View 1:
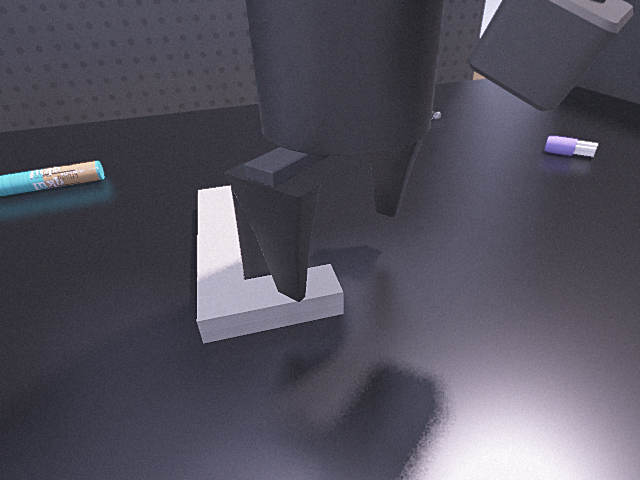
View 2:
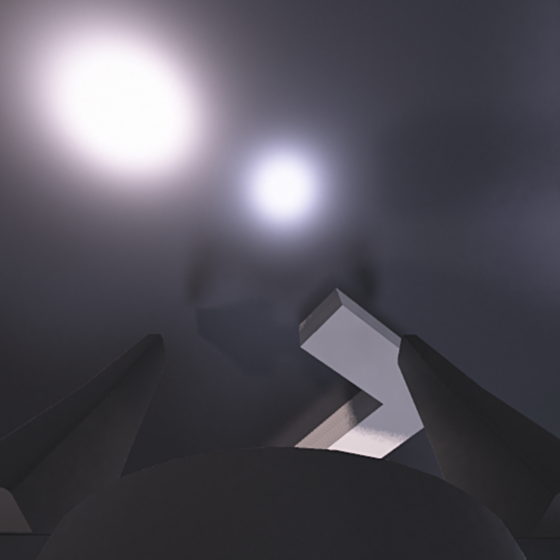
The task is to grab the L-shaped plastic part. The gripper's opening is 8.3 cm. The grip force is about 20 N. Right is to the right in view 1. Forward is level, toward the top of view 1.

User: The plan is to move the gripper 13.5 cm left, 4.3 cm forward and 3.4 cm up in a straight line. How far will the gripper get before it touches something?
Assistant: All the way
